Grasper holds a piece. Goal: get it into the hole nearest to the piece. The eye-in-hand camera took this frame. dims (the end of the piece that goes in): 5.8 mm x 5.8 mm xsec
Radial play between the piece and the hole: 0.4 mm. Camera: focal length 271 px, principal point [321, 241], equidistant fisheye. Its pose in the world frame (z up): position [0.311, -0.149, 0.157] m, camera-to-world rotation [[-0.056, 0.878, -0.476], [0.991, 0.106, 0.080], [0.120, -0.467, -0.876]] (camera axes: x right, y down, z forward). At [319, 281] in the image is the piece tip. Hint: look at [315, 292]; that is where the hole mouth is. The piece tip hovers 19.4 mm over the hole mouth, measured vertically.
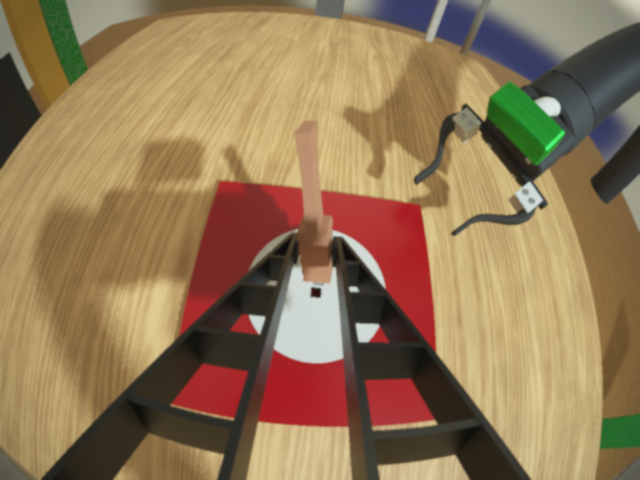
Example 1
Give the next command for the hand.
Swing the piece's top 15 degrees right and 17 degrees toward the camera, pivoting on its lower end. Twist it 7 degrees counterclockwise, as seen from its top. Then slide it straight in.
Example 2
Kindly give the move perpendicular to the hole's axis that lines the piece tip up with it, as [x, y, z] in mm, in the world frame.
[0.2, 0.0, 0.0]
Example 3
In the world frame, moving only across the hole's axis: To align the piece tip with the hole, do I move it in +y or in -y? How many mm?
0.0 mm
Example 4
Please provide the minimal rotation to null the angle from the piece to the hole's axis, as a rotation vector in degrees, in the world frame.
[-11, 20, 0]
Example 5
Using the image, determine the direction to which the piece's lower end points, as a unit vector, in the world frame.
[0.34, 0.18, -0.92]
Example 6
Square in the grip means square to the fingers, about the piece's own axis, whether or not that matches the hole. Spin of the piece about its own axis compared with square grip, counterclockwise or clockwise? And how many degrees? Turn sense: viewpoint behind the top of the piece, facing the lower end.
7 degrees clockwise
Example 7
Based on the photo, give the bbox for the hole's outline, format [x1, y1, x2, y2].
[310, 286, 321, 298]
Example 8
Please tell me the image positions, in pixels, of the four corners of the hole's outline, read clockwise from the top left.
[310, 286], [321, 287], [321, 298], [310, 297]
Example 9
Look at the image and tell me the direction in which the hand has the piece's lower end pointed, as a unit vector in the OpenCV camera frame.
[0.05, 0.75, 0.66]
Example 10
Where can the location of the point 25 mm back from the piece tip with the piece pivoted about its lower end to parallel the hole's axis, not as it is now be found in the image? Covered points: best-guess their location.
[325, 263]
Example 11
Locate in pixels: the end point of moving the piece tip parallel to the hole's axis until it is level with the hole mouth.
[315, 292]
